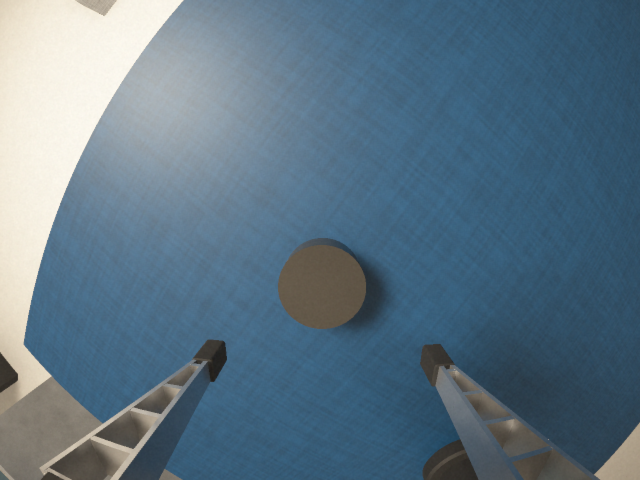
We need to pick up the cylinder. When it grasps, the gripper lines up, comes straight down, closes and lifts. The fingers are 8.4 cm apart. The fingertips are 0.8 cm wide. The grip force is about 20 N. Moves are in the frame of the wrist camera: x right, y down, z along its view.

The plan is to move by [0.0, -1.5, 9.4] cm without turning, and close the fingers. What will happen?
It's held firmly, and lifts cleanly.

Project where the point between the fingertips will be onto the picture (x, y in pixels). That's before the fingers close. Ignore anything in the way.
[322, 288]

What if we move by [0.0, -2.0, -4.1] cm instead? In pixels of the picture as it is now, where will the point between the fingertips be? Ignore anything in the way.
[325, 343]
